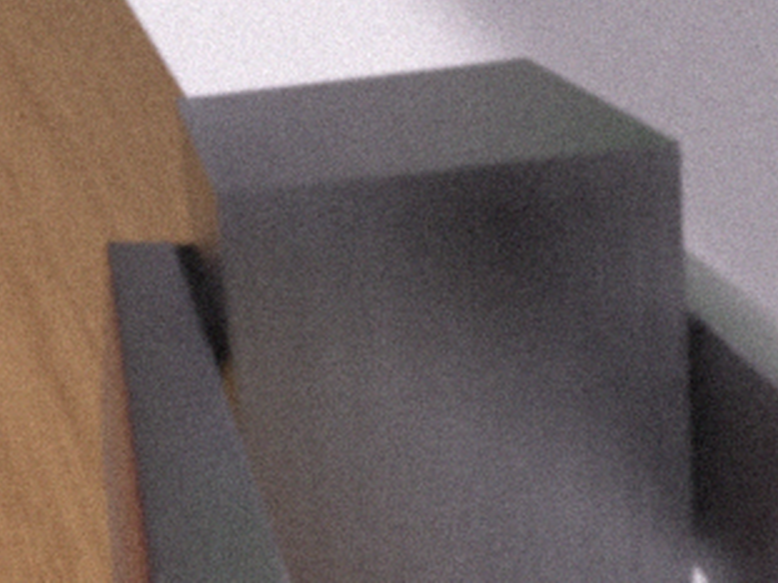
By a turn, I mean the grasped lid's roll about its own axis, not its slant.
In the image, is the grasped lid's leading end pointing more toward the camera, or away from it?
away

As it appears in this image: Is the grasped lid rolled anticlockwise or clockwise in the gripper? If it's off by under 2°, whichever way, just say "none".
anticlockwise

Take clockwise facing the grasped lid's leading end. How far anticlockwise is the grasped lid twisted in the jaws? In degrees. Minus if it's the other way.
-8

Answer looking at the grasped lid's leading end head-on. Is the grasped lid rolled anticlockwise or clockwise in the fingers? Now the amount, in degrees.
clockwise, 8°
